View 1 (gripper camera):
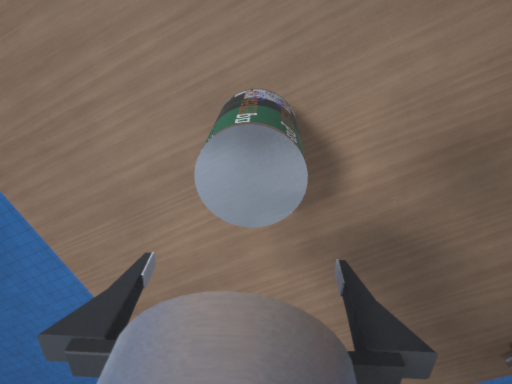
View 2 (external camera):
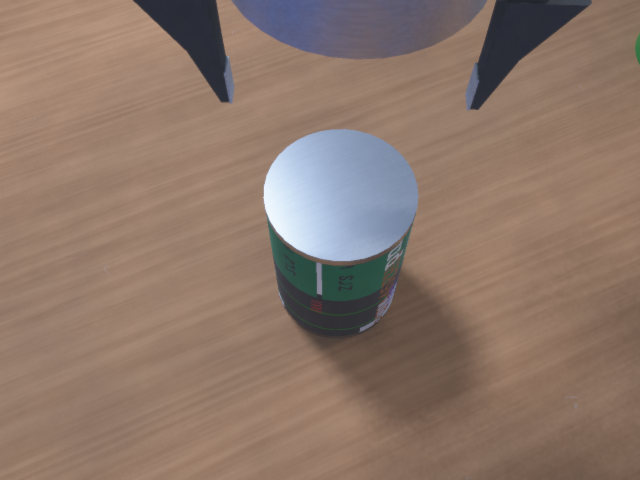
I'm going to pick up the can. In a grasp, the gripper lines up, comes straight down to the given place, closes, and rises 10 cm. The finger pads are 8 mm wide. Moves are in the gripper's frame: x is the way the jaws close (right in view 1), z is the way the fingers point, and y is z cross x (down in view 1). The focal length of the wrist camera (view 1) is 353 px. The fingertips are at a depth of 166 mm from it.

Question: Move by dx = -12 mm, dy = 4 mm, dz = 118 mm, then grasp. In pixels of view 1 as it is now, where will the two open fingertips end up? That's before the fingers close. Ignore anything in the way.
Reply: (184, 166) and (294, 170)

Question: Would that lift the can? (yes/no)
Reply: no
